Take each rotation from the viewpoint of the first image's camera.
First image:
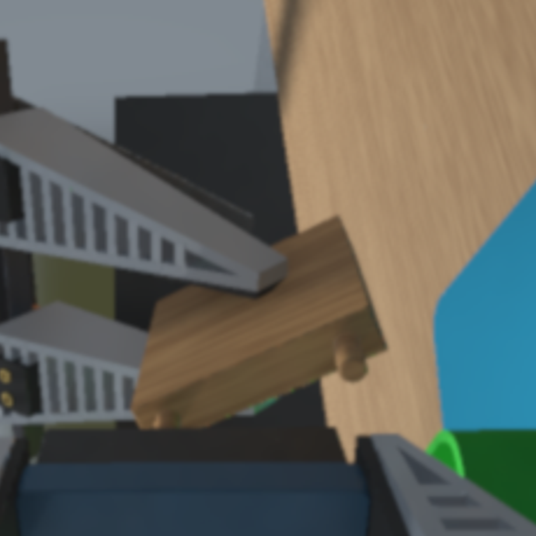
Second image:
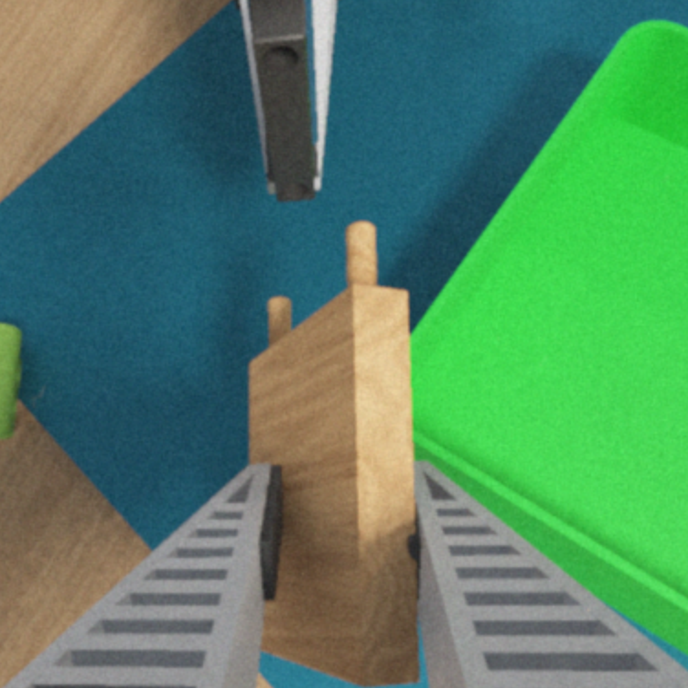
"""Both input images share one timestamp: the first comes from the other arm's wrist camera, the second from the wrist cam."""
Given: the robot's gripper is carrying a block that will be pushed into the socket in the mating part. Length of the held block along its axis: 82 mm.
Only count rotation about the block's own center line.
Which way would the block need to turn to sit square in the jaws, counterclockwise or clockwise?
clockwise
